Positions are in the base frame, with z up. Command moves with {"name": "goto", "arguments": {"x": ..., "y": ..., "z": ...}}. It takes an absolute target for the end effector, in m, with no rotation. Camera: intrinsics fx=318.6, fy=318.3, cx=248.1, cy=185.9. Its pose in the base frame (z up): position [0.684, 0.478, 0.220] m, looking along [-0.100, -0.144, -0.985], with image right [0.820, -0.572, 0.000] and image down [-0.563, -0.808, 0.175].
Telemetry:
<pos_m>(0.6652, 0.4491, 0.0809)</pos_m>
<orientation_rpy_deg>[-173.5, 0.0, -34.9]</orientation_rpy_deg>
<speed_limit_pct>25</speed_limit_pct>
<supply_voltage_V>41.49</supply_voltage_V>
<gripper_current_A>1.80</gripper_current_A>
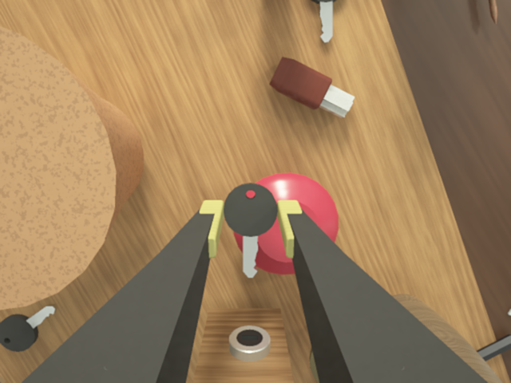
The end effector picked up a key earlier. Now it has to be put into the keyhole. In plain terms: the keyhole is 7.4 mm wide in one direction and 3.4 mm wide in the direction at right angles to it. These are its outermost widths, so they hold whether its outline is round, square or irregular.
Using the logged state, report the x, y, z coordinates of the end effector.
(0.6652, 0.4491, 0.0809)
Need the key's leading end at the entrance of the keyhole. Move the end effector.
{"name": "goto", "arguments": {"x": 0.6467, "y": 0.4233, "z": 0.0803}}
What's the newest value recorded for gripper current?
1.80 A
